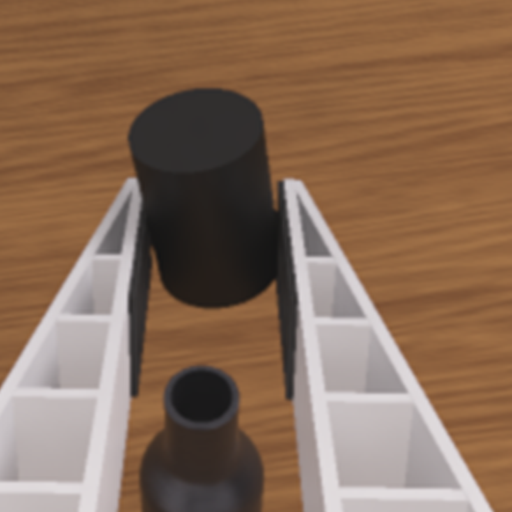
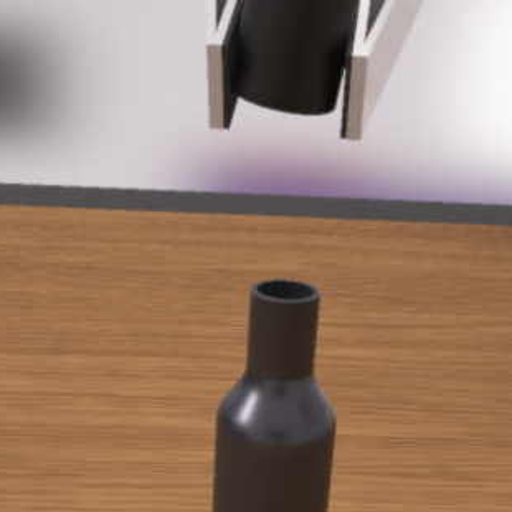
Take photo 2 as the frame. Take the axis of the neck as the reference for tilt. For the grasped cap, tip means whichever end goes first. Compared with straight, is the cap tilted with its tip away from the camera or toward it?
It's tilted with its tip away from the camera.

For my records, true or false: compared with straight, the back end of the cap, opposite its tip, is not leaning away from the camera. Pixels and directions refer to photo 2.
True

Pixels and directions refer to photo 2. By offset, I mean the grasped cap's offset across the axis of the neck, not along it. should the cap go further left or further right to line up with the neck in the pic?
further right

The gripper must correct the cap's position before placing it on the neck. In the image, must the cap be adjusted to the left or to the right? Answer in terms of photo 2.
To the right

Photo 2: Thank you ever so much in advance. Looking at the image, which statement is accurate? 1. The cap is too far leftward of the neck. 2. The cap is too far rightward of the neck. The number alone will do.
1

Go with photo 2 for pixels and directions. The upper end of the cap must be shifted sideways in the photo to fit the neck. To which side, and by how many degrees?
Left, 8°
